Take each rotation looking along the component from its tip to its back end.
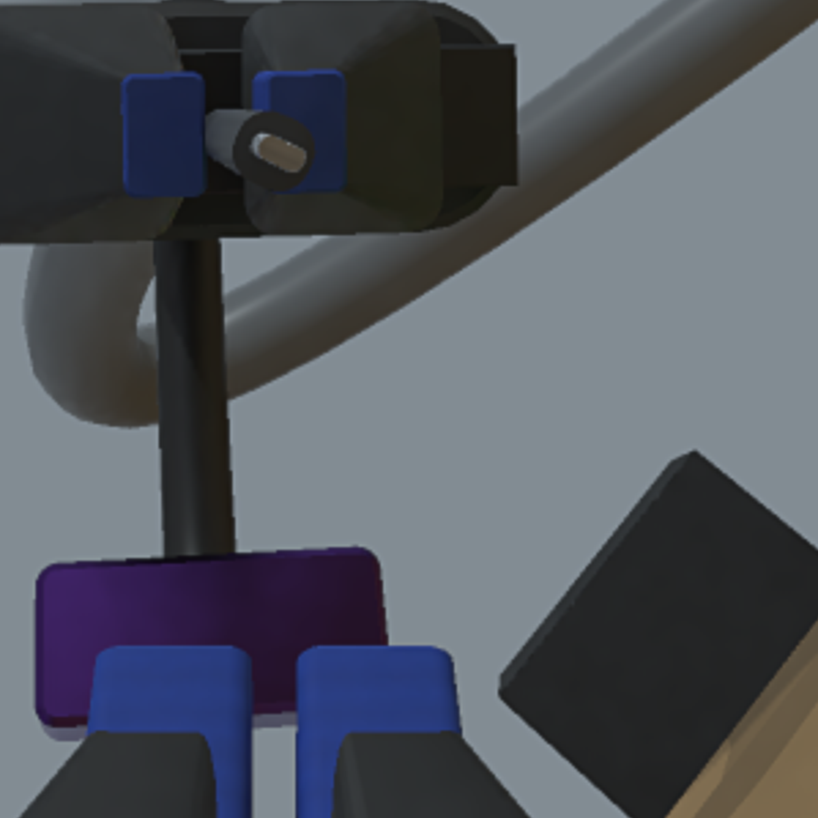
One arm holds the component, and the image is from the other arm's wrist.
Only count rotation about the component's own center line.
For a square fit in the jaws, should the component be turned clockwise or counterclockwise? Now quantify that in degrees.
Counterclockwise, 26 degrees
